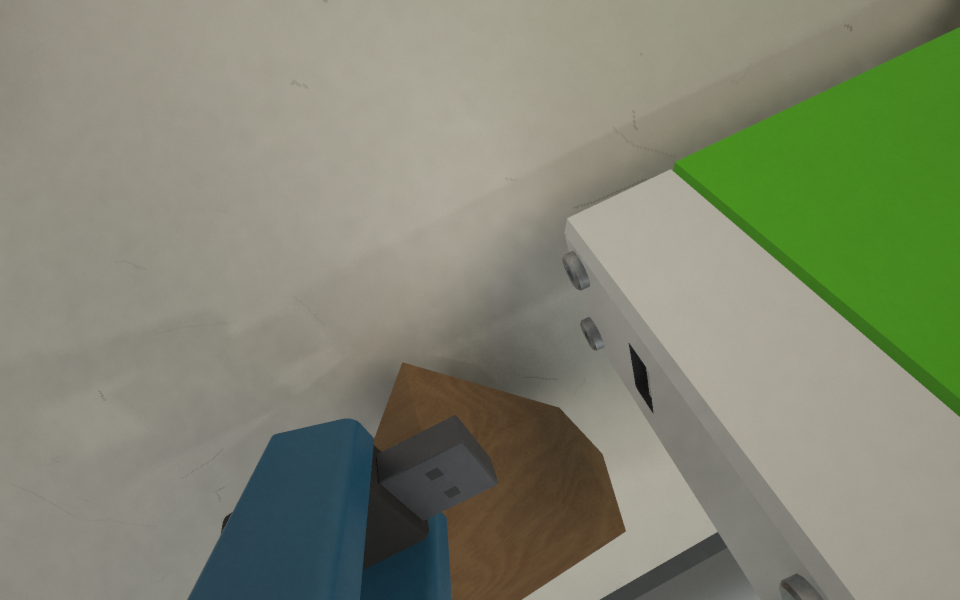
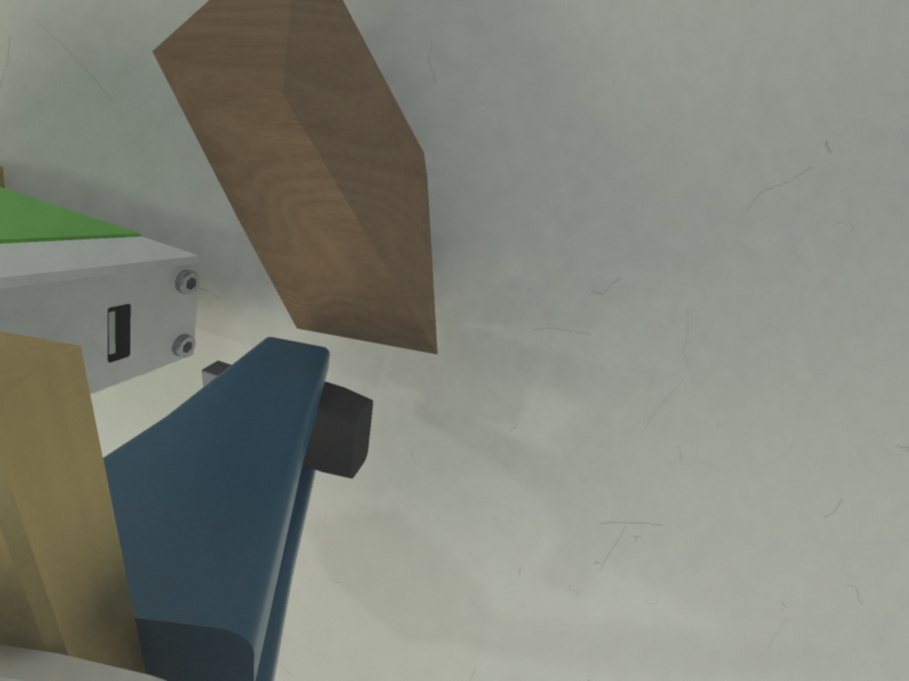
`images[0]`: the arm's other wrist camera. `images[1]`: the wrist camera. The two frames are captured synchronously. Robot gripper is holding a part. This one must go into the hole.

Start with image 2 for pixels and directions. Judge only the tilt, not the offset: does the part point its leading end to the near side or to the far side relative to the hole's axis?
far side

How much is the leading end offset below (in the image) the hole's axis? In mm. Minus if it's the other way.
4

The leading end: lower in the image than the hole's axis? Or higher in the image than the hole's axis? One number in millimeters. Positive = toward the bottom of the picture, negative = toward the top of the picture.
4

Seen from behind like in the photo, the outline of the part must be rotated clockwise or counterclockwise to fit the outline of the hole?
clockwise

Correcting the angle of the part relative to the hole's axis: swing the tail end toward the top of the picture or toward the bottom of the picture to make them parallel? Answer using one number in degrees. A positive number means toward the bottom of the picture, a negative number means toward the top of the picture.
2

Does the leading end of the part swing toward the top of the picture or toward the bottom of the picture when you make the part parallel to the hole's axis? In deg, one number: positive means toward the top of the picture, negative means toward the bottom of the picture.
2
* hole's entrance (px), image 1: (641, 379)
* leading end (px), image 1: (478, 450)
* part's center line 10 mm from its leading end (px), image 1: (412, 482)
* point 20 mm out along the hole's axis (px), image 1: (511, 439)
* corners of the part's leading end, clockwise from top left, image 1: (455, 413), (490, 457), (499, 484), (463, 441)
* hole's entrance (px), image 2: (119, 333)
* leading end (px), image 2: (211, 389)
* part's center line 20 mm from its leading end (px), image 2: (298, 418)
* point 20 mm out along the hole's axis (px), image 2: (199, 363)
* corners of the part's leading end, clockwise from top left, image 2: (200, 369), (217, 359), (221, 407), (205, 419)
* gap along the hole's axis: 24 mm
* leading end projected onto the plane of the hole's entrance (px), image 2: (113, 351)
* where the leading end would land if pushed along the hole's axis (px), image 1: (644, 372)

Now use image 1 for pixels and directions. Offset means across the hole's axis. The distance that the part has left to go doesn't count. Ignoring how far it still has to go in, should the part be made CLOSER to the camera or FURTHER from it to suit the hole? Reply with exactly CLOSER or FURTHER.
FURTHER
